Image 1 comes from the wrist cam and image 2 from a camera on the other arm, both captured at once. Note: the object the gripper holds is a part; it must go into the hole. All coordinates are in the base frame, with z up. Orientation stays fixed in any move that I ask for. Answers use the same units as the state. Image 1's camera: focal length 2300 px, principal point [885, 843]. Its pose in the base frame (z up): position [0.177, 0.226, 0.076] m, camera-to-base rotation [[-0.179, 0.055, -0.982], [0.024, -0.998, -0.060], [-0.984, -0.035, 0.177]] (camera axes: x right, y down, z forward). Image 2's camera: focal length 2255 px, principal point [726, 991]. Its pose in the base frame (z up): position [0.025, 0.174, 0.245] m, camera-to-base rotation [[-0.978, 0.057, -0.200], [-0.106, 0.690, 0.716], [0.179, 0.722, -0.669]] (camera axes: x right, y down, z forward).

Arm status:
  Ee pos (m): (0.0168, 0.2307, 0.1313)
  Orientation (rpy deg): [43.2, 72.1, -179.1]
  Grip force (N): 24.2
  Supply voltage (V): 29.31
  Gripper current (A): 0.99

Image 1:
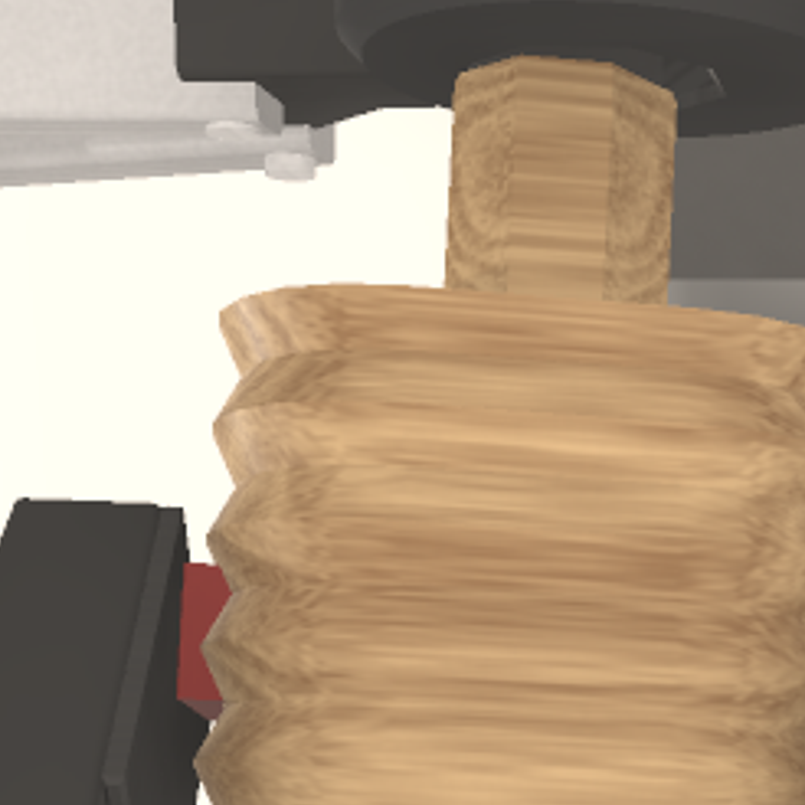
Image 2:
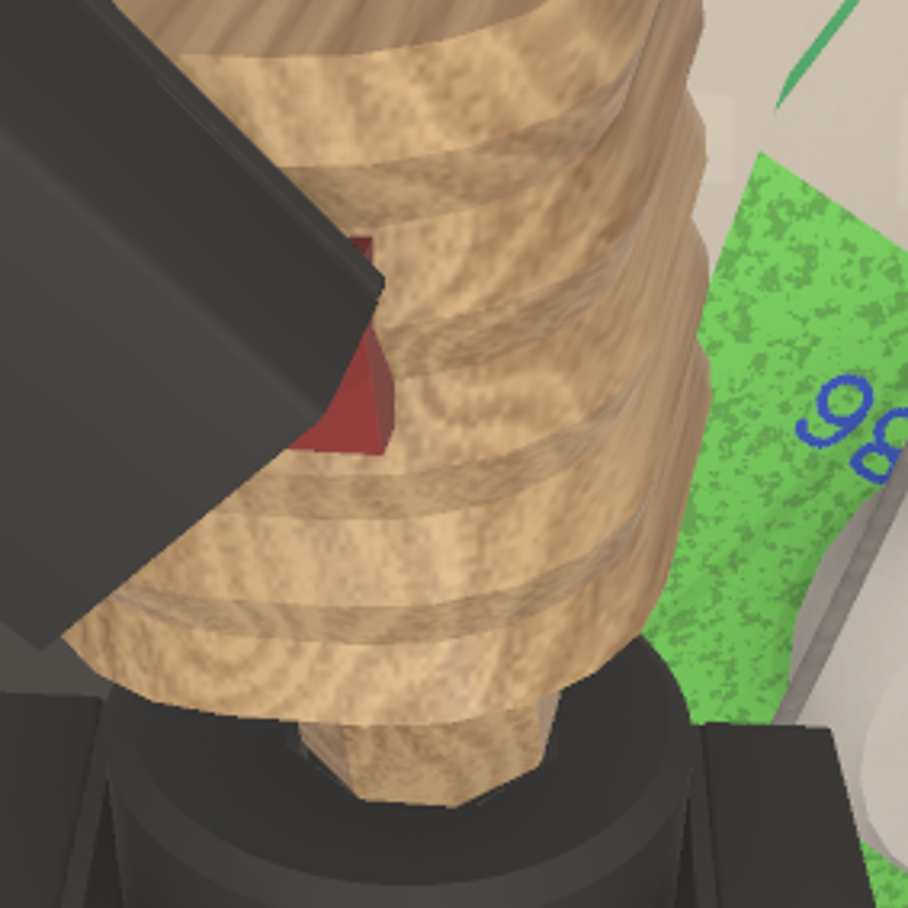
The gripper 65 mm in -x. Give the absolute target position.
(-0.0482, 0.2307, 0.1313)
